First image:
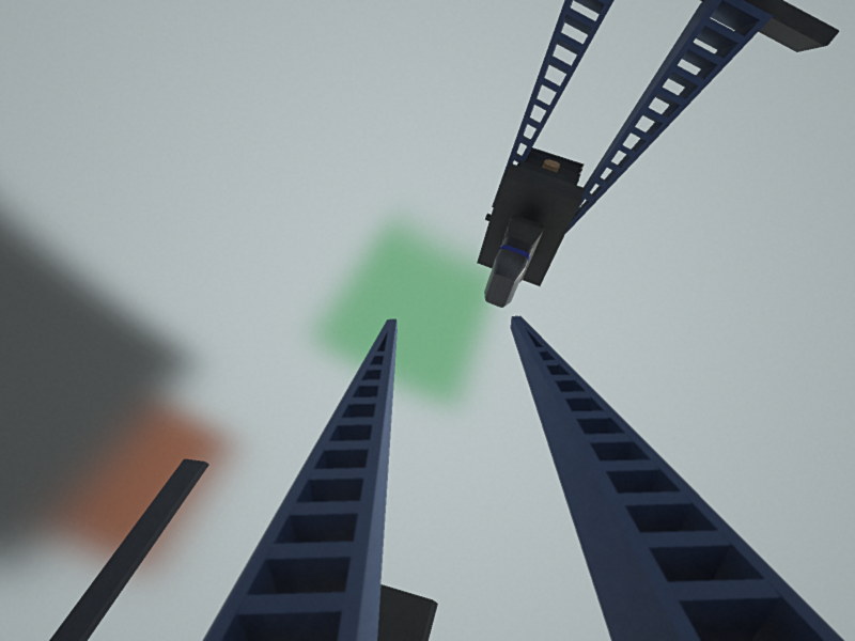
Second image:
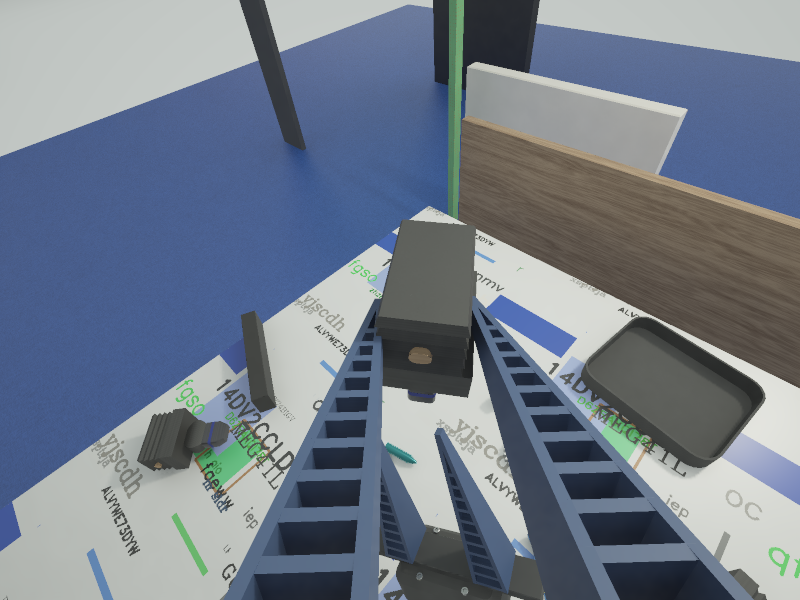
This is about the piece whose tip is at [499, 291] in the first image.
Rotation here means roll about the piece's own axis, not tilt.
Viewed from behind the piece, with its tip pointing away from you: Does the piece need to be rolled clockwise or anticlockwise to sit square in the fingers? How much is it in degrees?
anticlockwise, 11°
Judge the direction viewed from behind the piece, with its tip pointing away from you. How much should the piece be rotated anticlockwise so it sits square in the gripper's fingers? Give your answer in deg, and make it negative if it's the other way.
+11
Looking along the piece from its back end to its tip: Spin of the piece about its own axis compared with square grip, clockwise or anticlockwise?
clockwise
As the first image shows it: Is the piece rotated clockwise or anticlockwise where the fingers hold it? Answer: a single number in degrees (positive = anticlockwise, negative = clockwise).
+11
